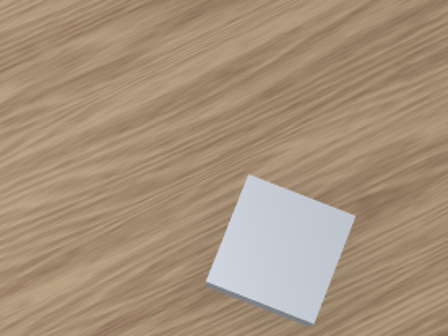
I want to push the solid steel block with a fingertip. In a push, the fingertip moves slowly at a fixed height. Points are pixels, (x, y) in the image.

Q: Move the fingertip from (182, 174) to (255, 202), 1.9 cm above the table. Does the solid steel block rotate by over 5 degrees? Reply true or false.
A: true
